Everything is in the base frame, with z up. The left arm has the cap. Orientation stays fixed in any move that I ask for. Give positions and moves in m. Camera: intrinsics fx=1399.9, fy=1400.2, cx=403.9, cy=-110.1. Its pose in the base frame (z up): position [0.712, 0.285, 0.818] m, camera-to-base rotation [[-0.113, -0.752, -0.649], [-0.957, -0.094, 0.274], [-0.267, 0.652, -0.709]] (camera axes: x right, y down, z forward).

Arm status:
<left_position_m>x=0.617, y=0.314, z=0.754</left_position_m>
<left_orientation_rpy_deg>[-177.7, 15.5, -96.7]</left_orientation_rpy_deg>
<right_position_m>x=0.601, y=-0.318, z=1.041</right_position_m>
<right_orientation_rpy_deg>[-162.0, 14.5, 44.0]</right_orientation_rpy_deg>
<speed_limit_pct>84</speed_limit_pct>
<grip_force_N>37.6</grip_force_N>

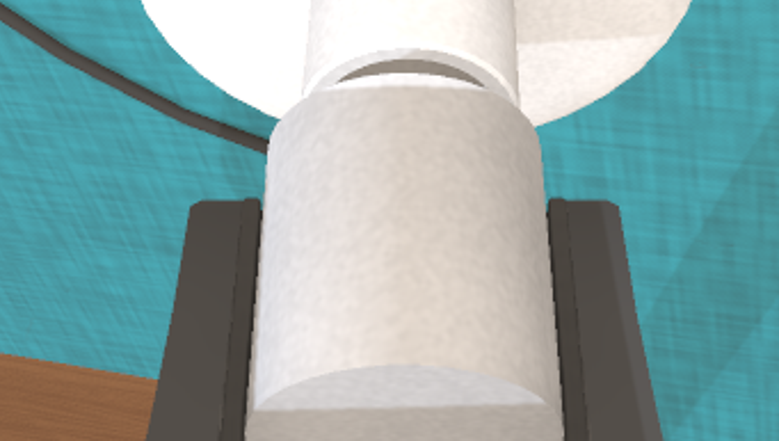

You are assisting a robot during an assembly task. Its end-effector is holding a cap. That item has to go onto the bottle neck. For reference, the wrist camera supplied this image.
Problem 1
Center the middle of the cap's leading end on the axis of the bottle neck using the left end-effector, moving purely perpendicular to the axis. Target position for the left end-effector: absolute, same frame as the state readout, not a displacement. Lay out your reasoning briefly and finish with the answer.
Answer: Now at x=0.617, y=0.314, z=0.754
Move by x=0.001, y=0.000, z=0.000
x: 0.617 + 0.001 = 0.618
y: 0.314 + 0.000 = 0.314
z: 0.754 + 0.000 = 0.754
=> x=0.618, y=0.314, z=0.754

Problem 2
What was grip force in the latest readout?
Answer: 37.6 N
